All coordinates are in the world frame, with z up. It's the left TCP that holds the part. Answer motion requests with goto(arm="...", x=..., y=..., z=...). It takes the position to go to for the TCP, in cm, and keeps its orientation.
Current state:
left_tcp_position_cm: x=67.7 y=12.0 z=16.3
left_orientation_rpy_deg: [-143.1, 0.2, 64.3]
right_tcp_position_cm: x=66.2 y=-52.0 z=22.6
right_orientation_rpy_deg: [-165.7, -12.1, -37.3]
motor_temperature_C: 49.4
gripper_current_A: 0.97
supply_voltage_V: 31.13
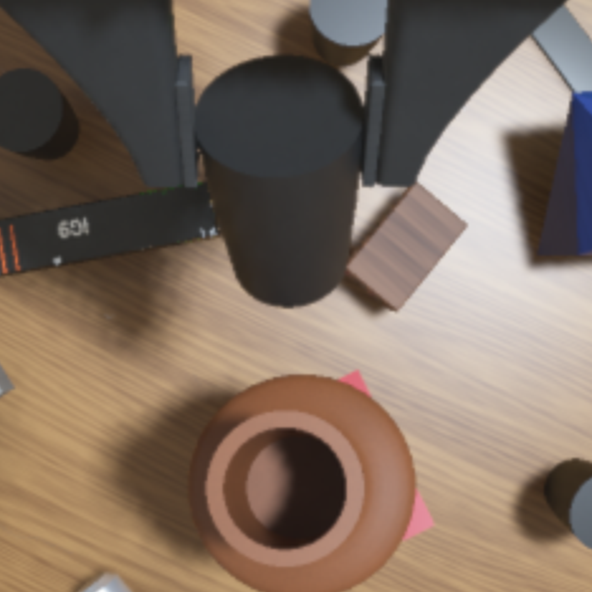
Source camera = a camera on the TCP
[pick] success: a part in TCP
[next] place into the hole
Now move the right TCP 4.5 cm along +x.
goto(arm="right", x=70.7, y=-52.0, z=22.6)
